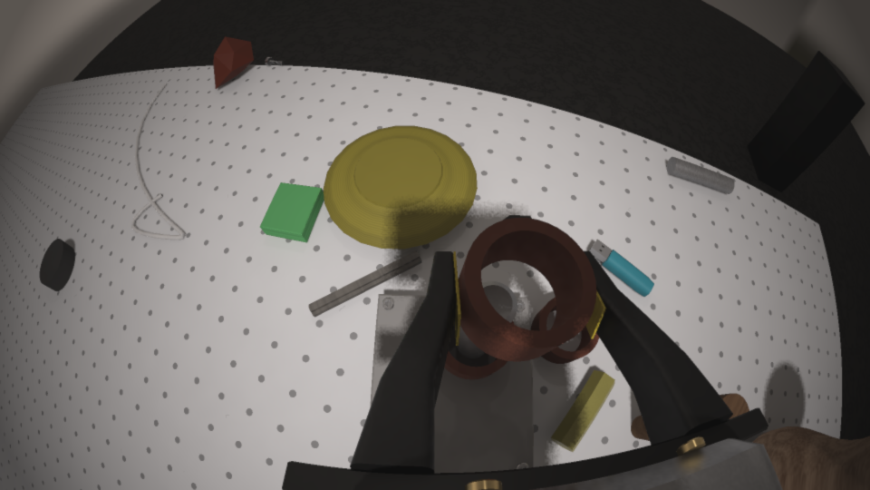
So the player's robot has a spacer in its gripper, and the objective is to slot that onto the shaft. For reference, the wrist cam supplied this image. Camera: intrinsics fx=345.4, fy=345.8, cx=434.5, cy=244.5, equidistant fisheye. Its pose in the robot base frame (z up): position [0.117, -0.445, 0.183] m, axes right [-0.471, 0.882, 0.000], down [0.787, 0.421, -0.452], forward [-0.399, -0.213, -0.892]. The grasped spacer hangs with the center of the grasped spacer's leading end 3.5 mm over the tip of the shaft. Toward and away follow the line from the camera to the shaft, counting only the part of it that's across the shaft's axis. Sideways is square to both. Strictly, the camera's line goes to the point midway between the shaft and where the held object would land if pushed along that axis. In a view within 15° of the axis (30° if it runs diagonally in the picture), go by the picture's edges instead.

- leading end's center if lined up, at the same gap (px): (495, 299)
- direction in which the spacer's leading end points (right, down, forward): [-0.09, 0.49, 0.87]
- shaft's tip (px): (494, 302)
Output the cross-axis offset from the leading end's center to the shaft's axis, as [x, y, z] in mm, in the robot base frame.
[1.6, -5.1, 0.0]
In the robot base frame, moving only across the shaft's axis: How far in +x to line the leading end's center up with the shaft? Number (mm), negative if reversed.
2
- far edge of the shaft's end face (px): (503, 287)
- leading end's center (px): (514, 302)
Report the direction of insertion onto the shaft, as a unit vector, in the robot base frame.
[0.00, 0.00, -1.00]
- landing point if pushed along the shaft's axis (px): (511, 305)
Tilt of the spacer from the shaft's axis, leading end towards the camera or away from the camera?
towards
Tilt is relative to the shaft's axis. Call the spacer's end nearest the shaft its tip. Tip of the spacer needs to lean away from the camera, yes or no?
Yes
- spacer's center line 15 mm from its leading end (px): (531, 281)
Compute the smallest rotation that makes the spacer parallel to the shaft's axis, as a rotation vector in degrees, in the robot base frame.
[3, 4, 0]
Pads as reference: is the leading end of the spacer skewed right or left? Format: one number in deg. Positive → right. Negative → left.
-5
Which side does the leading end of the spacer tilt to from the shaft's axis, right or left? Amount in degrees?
left, 3°
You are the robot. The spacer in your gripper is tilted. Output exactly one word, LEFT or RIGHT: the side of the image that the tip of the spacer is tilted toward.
LEFT
